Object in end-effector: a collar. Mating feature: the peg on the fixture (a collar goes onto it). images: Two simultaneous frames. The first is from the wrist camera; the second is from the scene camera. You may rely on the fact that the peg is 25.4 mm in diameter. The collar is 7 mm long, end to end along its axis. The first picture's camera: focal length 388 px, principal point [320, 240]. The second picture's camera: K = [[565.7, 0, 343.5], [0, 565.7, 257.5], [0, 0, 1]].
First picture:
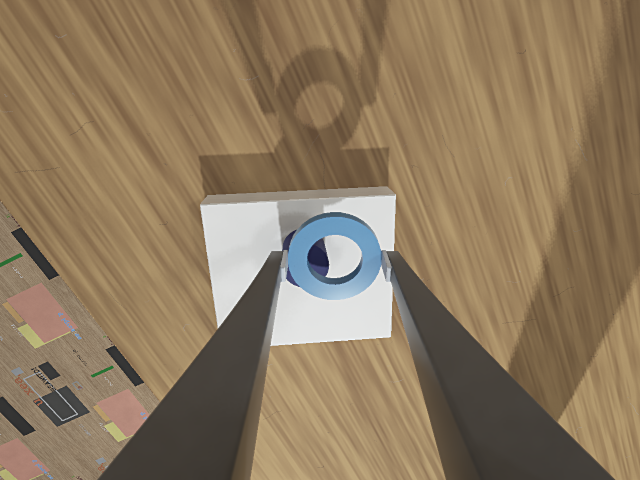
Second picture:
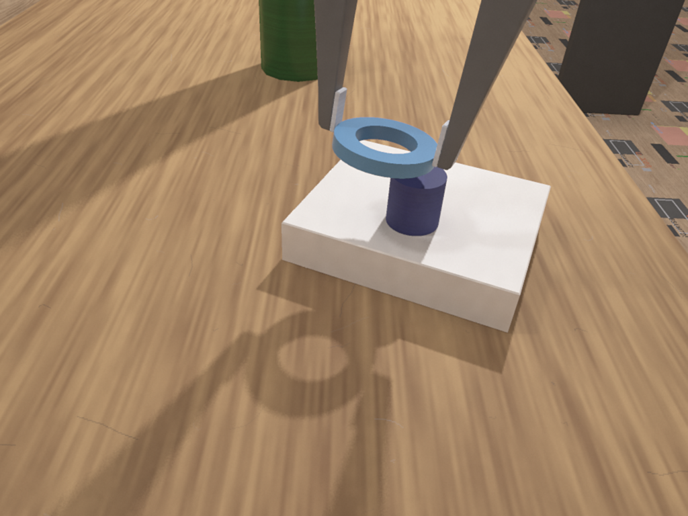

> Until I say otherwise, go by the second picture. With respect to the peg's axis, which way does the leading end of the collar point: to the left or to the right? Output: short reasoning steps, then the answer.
Leading end at [383, 153]
10 mm back along its center line: [388, 131]
If it were straight, that would be at [385, 131]
The difference has a component of 2.3 px to the right
At about 2.38 px/mm, that's 2.3 / 2.38 = 1.0 mm
Its back end leans asin(1.0 / 10) = 6° that way, so its leading end points to the left
Final answer: left
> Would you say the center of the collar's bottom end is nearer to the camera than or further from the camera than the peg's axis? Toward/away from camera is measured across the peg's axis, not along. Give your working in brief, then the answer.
The second picture: leading end at [383, 153], peg at [419, 173]
The first picture: leading end at [334, 254], peg at [305, 266]
Let g be the gap along the axis, d the offset away from the second picture's camera, and s the offset to the right in the second picture
s ≈ -16.6 mm
In the second picture it looks 6.8 mm out along the axis: 0.87 g + 0.49 d + 0.02 s = 6.8
In the first picture it looks -4.4 mm out along the axis: 0.4 g + 0.89 d + 0.21 s = -4.4
Solving: g = 11.8 mm, d = -6.3 mm
Final answer: nearer
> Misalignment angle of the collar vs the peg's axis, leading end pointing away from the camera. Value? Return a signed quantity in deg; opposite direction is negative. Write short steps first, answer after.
If it were straight, the collar would be seen about 62° from end-on
It's seen about 65° from end-on
Its back end leans 65 - 62 = 3° further from the camera, so its leading end points nearer to the camera
Final answer: -3
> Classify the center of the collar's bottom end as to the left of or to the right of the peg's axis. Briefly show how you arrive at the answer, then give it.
Leading end at [383, 153], peg at [419, 173]
Gap along the axis ≈ 11.7 mm
Pushed straight on, it lands at [381, 176]
Its miss has a component of 37.3 px to the left
Scale that way ≈ 2.24 px/mm
Offset = 37.3 / 2.24 = 16.7 mm
Final answer: left
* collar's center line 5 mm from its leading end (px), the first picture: [334, 259]
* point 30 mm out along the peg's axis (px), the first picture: [307, 292]
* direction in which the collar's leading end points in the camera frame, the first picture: [0.00, -0.42, 0.91]
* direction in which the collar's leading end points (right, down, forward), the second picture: [-0.15, 0.80, 0.58]
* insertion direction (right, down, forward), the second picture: [-0.05, 0.78, 0.63]
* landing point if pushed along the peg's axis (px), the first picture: [331, 246]
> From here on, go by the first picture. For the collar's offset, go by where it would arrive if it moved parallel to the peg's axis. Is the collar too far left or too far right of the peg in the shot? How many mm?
Right, 15.6 mm
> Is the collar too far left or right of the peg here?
right
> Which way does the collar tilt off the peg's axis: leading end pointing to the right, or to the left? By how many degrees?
5° right
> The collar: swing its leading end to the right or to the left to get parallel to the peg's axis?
left
